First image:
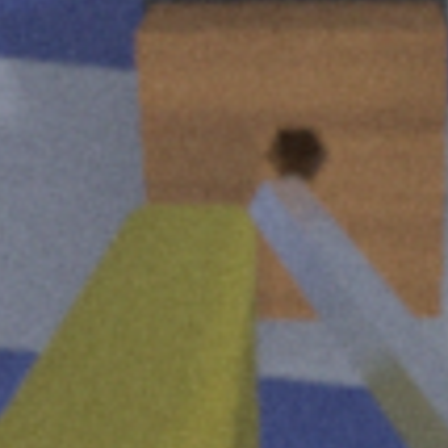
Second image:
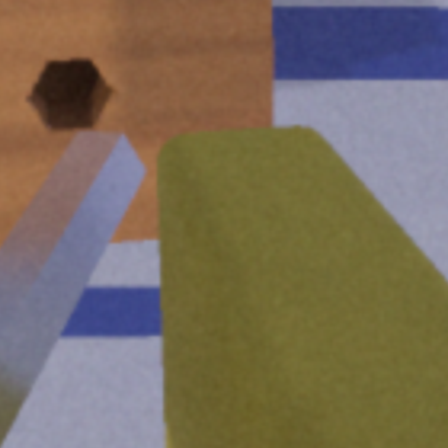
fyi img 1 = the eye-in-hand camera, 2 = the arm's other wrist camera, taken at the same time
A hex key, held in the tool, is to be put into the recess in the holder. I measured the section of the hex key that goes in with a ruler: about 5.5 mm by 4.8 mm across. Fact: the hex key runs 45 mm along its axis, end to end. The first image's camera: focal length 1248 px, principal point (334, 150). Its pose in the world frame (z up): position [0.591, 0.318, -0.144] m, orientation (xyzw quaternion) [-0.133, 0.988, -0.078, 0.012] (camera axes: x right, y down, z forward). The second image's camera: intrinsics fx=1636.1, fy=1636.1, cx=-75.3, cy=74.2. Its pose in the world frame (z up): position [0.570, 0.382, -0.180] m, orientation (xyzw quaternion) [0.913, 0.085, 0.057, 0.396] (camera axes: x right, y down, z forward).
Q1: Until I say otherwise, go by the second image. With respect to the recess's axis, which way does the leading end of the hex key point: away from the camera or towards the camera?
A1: away
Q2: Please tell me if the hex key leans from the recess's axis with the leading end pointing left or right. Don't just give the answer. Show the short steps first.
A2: Leading end at (103, 166)
20 mm back along its center line: (17, 310)
If it were straight, that would be at (144, 321)
The difference has a component of 120.5 px left
At about 19.9 px/mm, that's 120.5 / 19.9 = 6.1 mm
Its back end leans asin(6.1 / 20) = 18° that way, so its leading end points right
Answer: right
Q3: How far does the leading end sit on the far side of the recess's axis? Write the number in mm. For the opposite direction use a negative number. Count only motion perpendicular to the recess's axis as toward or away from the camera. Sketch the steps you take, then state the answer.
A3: The second image: leading end at (103, 166), recess at (71, 95)
The first image: leading end at (280, 205), recess at (296, 155)
Let g be the gap along the axis, d the offset away from the second image's camera, and s the offset to the right in the second image
s ≈ 0.9 mm
In the second image it looks 4.7 mm out along the axis: 0.36 g + 0.93 d - 0.01 s = 4.7
In the first image it looks 4.1 mm out along the axis: 0.33 g - 0.91 d + 0.27 s = 4.1
Solving: g = 12.4 mm, d = 0.3 mm
Answer: 0.3
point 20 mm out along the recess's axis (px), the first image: (288, 242)
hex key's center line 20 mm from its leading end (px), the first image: (363, 317)
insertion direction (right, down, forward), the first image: [0.00, -0.32, 0.95]
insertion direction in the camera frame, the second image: [0.00, -0.33, 0.94]
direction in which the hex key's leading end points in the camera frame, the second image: [0.31, -0.31, 0.90]
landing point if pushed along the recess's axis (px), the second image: (84, 96)
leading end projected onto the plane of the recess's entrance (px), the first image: (286, 154)
